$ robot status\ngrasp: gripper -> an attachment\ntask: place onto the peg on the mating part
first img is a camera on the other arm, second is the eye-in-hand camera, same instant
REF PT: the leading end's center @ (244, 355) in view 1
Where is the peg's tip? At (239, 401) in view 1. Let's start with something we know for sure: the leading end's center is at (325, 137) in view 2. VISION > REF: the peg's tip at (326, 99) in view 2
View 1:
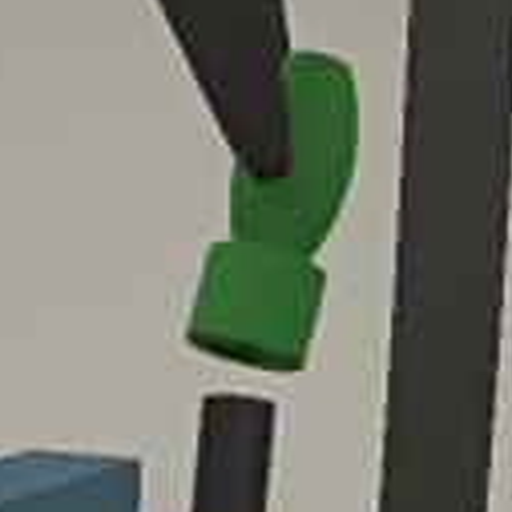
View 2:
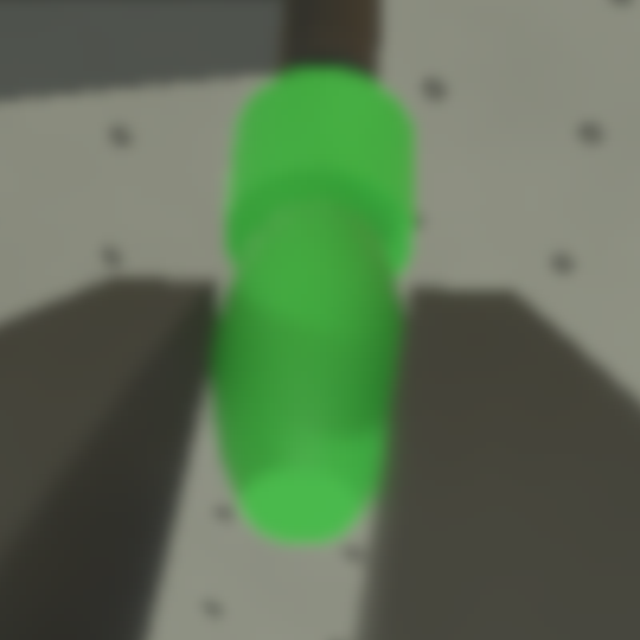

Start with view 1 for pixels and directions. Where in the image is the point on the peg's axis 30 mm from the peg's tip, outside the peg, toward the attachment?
(267, 112)
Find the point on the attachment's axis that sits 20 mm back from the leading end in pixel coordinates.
(293, 165)
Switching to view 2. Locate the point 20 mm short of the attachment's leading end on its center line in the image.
(310, 361)
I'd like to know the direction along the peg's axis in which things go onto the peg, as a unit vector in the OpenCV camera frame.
[0.04, -0.60, 0.80]
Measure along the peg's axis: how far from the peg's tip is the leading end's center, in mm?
5 mm
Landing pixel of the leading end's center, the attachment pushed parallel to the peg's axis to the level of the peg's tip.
(327, 100)
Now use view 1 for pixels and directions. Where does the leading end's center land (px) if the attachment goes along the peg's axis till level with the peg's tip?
(239, 401)
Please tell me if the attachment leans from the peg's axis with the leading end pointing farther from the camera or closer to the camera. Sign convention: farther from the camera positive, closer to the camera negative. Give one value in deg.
+2
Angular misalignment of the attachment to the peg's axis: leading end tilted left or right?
Left
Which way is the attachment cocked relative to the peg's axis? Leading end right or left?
Left
